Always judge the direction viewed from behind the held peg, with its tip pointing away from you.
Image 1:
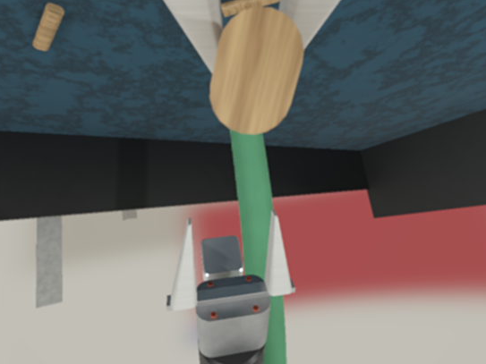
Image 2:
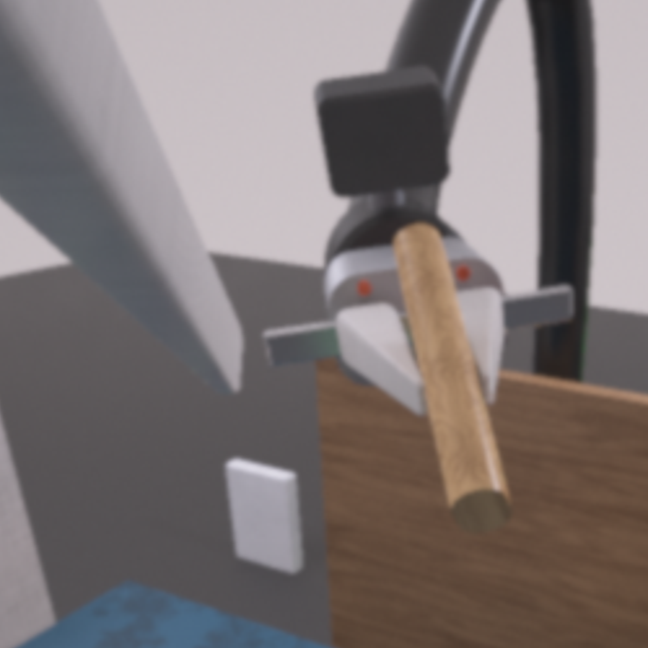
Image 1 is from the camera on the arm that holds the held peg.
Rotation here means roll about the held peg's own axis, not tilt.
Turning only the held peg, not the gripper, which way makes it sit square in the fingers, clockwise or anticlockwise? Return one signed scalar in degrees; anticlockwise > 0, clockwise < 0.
14
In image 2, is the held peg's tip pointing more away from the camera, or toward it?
toward
